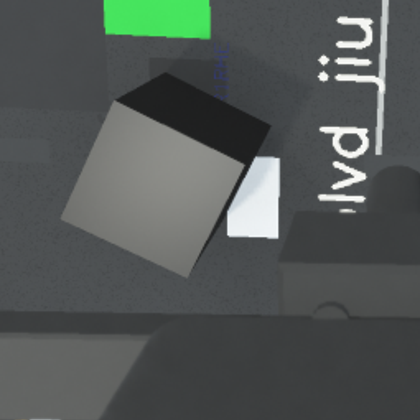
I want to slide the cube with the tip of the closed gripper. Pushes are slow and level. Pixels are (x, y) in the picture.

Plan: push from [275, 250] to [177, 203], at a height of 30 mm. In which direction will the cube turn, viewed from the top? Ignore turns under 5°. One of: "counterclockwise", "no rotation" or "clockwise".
clockwise
